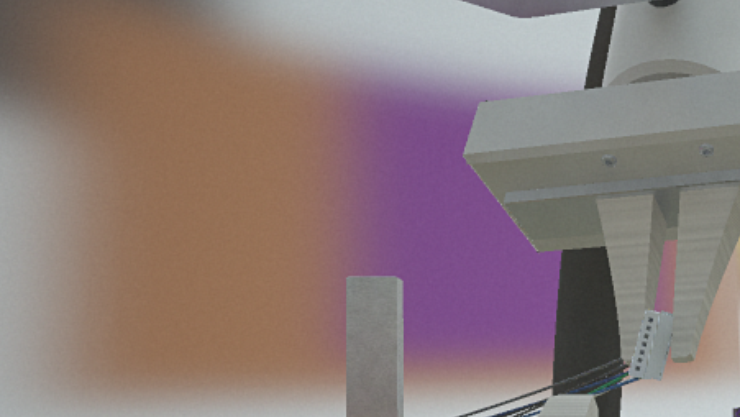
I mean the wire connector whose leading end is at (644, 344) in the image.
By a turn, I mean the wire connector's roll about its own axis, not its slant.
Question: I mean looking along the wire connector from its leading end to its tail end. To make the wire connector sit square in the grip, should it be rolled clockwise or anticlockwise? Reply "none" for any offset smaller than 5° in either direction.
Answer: Anticlockwise
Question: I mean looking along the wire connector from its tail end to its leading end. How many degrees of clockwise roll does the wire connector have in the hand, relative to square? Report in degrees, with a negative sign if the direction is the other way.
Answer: -18.9
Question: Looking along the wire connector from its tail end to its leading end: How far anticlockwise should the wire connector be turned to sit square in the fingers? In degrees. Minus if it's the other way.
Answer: -18.9
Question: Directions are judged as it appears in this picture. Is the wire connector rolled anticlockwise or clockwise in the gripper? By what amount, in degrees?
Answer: 18.9° clockwise
